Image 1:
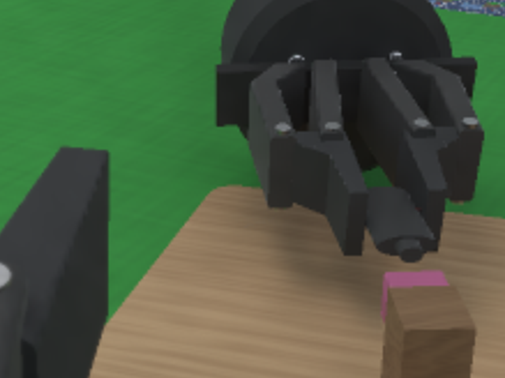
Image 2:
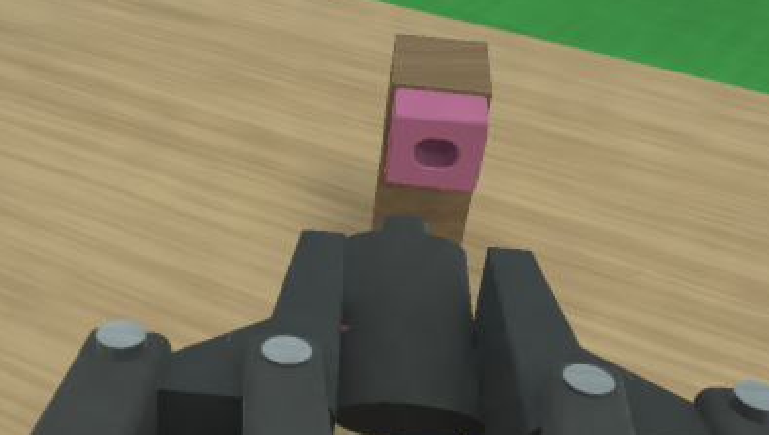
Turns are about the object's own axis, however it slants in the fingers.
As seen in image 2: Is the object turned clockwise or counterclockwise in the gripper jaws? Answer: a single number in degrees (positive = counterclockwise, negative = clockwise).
0

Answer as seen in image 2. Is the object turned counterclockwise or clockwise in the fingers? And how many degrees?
0°

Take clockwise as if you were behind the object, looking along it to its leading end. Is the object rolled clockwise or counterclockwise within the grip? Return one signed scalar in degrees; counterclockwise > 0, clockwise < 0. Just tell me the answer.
0
